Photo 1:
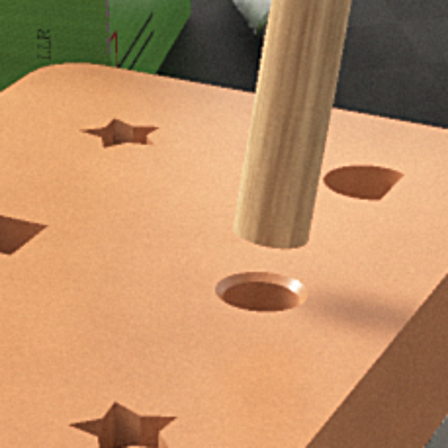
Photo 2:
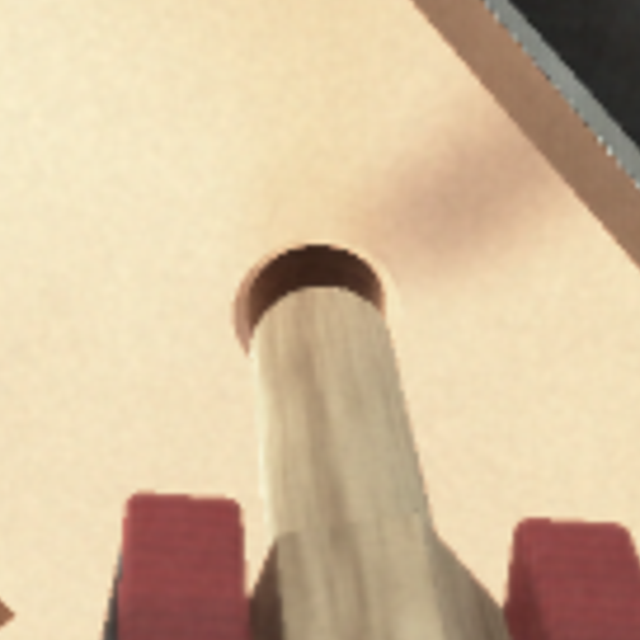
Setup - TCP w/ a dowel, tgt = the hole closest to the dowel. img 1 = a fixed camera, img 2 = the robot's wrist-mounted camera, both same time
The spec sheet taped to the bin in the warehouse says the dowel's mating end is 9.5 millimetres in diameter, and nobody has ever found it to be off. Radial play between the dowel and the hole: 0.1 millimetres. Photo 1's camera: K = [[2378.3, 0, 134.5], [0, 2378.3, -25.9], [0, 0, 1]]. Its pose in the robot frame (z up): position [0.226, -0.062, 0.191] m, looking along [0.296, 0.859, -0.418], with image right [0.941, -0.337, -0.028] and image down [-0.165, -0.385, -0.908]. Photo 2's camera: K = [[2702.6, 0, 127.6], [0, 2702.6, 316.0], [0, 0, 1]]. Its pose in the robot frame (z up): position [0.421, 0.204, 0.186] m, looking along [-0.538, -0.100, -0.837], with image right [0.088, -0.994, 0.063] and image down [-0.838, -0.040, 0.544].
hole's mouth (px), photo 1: (261, 291)
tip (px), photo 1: (270, 233)
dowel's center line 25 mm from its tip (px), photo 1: (304, 42)
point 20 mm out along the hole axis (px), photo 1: (268, 142)
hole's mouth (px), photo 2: (317, 313)
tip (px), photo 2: (321, 354)
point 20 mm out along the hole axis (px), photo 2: (329, 460)
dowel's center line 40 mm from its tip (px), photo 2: (364, 626)
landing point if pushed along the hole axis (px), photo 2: (317, 301)
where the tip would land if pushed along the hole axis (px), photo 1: (268, 290)
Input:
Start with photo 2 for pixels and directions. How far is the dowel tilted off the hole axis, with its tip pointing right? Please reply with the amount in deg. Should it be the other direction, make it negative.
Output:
-1.4
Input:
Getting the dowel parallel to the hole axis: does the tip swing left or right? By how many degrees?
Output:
right, 1.4°
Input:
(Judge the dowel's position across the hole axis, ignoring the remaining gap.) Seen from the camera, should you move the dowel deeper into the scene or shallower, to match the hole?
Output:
Deeper
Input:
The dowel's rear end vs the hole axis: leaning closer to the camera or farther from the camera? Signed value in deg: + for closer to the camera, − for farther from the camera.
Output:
7.0
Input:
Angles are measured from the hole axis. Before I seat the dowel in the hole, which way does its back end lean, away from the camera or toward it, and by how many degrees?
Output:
Toward the camera, by 7.0 degrees.
